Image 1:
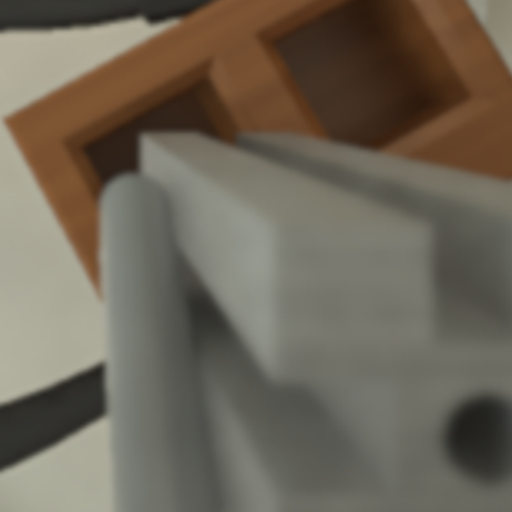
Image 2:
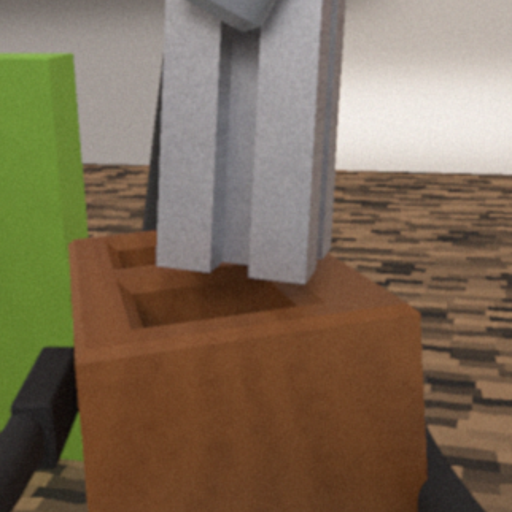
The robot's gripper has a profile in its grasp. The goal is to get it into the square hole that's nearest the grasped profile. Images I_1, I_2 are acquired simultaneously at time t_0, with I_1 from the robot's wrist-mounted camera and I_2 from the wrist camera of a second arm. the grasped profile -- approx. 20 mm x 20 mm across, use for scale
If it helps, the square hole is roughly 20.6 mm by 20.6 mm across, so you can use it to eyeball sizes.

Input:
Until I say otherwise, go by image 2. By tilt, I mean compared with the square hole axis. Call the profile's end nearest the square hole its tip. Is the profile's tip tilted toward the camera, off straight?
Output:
No.
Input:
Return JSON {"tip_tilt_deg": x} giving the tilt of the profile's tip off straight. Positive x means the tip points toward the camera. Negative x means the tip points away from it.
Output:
{"tip_tilt_deg": -2}
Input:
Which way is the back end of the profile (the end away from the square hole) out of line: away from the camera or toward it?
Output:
Toward it
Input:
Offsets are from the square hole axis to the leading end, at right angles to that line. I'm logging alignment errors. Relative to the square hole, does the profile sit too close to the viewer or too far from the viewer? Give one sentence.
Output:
It sits too far from the viewer.
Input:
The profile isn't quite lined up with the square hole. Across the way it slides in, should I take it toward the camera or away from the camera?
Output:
toward
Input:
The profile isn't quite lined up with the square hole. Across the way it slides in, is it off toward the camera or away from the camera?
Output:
away
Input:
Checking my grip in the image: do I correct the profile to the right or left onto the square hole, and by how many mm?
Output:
Left, 5.4 mm
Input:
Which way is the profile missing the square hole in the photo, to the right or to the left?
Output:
It's missing it to the right.
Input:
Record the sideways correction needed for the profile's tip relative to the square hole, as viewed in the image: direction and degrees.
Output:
Right, 6°
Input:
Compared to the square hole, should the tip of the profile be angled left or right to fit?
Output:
Right.
